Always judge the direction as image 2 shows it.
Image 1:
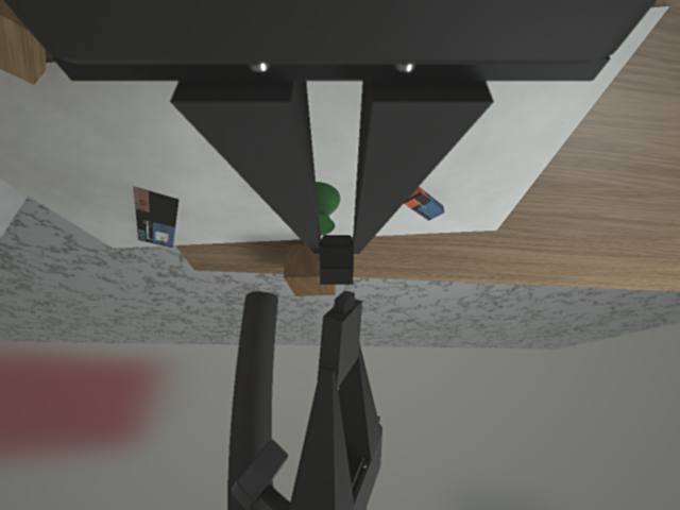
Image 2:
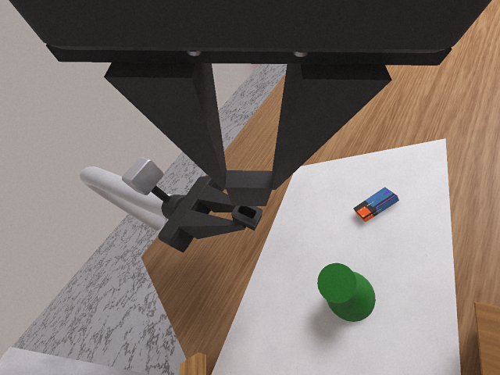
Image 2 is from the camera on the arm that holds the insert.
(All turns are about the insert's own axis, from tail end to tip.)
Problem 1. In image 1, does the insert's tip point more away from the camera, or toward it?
Toward

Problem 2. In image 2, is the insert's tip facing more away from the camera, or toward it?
Away
